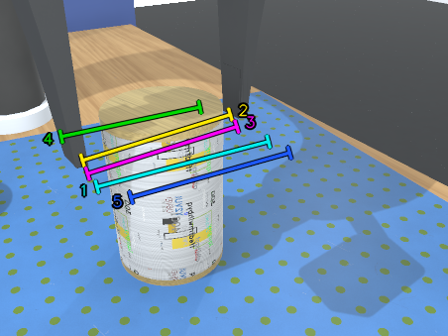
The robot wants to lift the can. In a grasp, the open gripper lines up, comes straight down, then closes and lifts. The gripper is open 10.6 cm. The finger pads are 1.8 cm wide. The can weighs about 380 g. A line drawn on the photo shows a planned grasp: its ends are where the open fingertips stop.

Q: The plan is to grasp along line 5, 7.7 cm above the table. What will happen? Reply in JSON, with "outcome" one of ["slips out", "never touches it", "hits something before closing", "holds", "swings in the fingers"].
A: {"outcome": "slips out"}
